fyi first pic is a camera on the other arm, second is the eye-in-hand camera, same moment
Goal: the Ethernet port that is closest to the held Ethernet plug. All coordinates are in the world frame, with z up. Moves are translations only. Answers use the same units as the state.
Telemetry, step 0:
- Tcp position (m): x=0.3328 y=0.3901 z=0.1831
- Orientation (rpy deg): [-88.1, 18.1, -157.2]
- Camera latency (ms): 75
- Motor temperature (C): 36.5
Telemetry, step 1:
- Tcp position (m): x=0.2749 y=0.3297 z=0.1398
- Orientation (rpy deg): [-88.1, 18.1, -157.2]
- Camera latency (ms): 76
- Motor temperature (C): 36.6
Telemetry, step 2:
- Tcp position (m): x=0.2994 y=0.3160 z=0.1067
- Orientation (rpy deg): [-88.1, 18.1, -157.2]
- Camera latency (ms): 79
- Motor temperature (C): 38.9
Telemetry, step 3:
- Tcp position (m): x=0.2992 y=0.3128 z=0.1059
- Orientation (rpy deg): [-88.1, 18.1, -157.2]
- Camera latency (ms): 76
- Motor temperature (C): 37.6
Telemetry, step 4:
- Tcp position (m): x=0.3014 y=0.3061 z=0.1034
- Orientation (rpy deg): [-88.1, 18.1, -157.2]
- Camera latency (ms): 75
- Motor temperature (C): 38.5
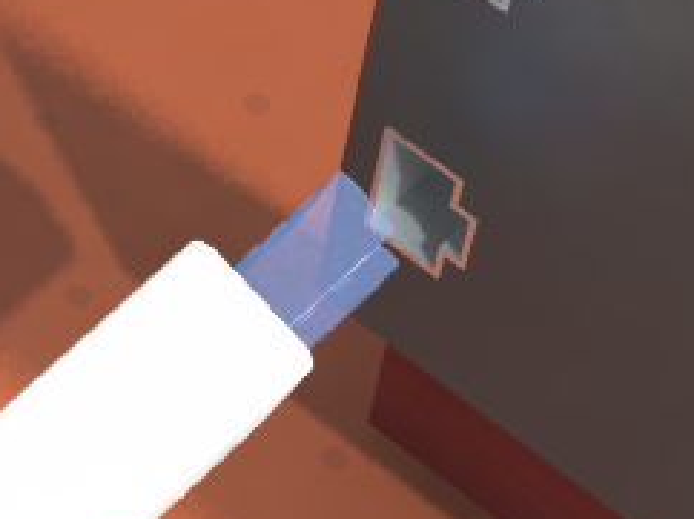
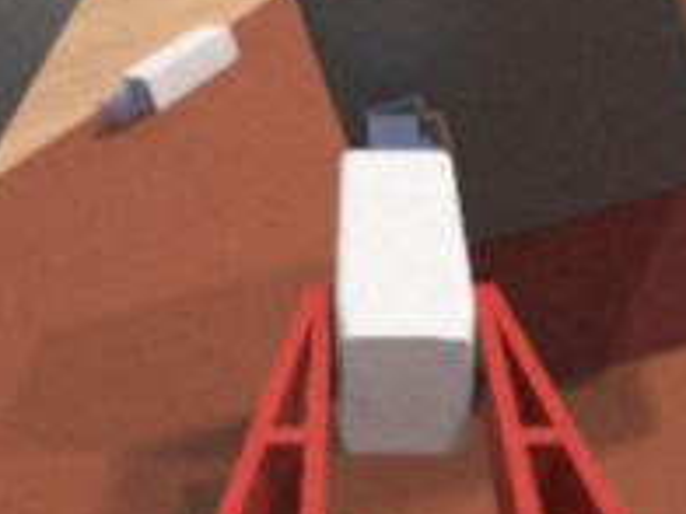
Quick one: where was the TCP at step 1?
x=0.2749 y=0.3297 z=0.1398
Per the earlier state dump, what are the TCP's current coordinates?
x=0.3014 y=0.3061 z=0.1034
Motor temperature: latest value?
38.5 C
